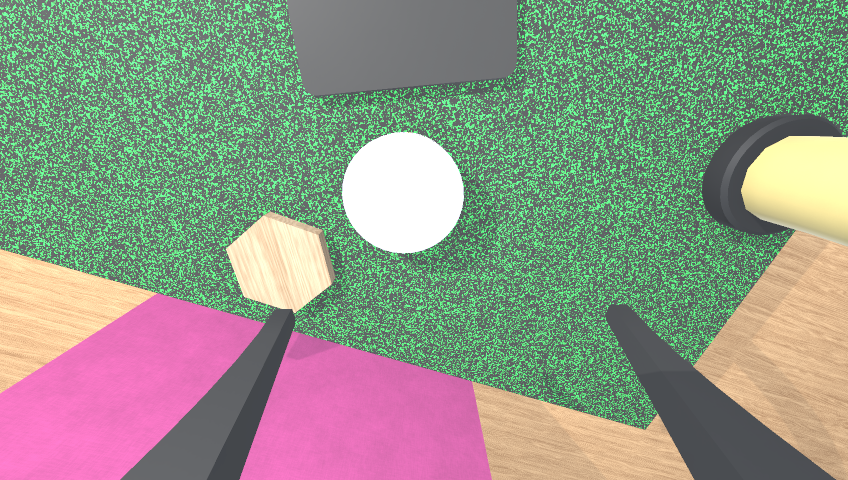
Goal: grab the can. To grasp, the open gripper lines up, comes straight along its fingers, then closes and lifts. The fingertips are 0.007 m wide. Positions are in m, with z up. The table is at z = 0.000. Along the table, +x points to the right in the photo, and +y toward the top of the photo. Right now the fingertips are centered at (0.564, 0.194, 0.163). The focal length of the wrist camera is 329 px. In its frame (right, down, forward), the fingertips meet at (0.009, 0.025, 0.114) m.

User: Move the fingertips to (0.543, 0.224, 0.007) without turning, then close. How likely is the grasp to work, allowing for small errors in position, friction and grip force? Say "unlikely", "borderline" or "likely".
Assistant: likely

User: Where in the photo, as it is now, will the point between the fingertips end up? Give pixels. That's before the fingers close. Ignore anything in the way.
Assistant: (407, 168)
